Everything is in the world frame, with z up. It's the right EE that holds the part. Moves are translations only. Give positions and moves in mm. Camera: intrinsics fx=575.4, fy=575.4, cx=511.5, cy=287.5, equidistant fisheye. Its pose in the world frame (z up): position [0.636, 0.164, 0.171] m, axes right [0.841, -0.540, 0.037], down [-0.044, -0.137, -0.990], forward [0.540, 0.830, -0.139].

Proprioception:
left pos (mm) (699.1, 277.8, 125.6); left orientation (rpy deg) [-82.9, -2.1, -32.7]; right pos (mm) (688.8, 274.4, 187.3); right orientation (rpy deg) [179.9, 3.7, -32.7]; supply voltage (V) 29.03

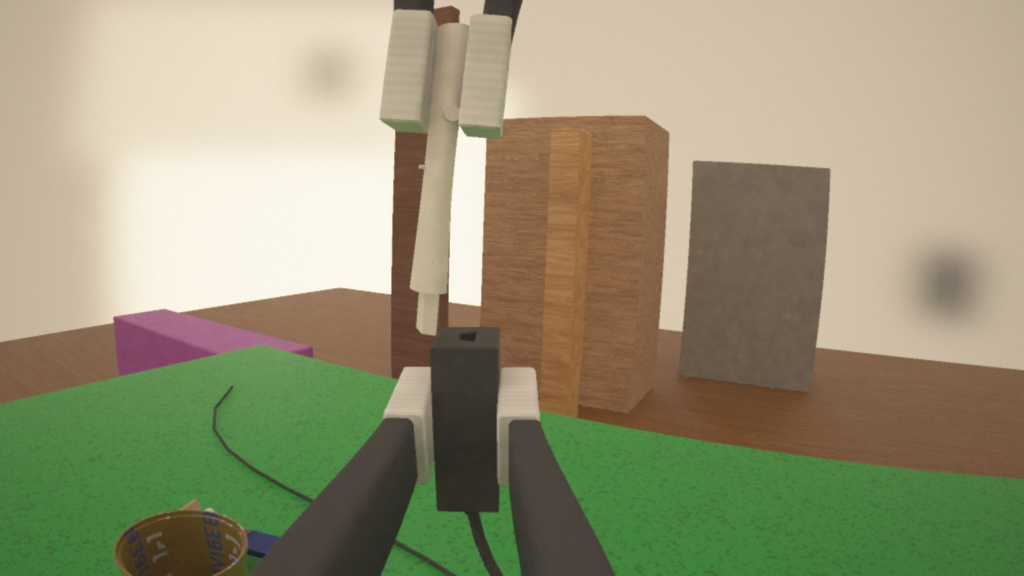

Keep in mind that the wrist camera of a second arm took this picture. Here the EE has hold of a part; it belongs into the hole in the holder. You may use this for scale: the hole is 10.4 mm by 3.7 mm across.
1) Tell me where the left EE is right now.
(699.1, 277.8, 125.6)
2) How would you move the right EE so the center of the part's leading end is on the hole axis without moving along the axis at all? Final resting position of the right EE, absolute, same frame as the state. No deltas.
(699.0, 273.9, 187.6)
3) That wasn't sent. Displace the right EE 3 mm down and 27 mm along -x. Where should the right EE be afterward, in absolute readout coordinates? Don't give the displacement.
(661.8, 274.4, 184.3)
